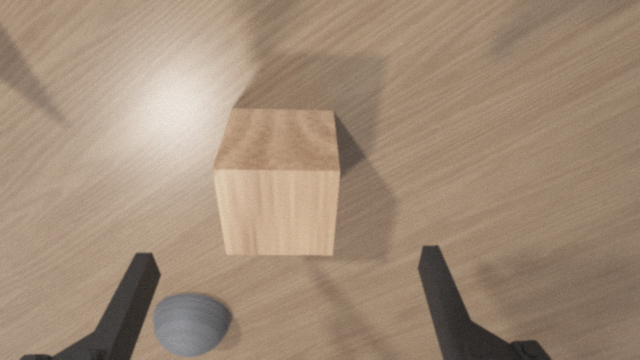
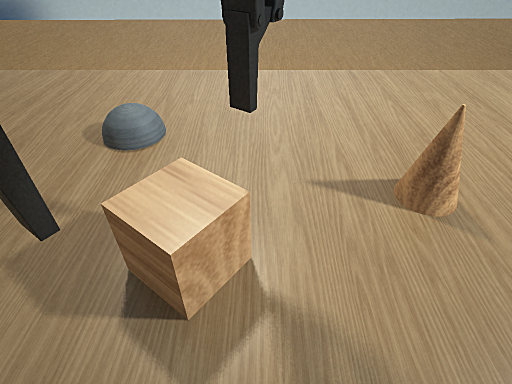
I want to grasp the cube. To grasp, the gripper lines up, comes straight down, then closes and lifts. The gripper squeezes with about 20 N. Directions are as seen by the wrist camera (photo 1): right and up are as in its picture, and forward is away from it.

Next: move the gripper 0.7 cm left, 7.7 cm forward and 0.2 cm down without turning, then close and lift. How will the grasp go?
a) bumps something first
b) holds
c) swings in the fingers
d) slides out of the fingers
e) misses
e
